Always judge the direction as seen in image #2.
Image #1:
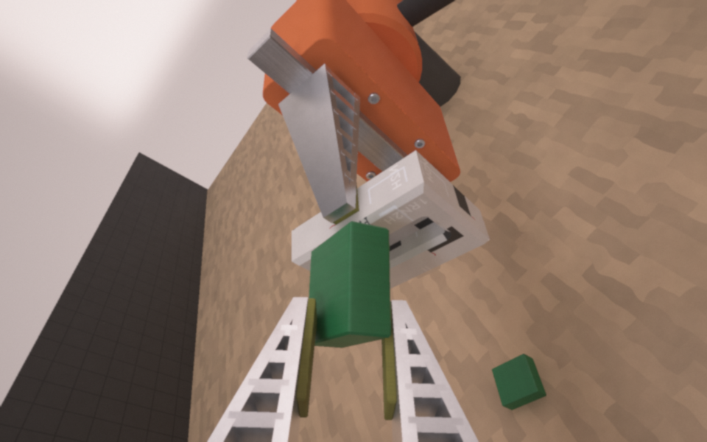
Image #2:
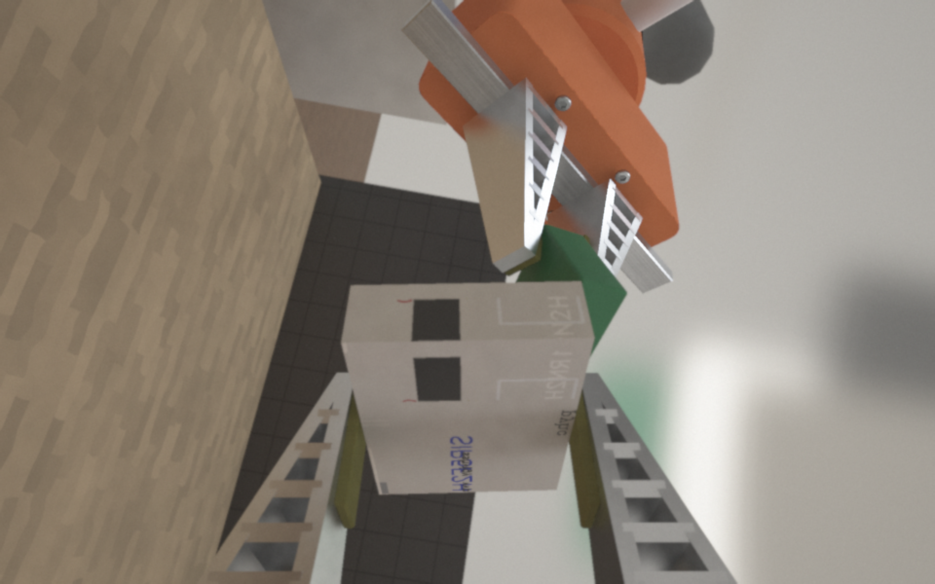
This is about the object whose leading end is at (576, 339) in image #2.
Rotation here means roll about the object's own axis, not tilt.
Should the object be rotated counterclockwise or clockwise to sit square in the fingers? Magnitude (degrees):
26° clockwise
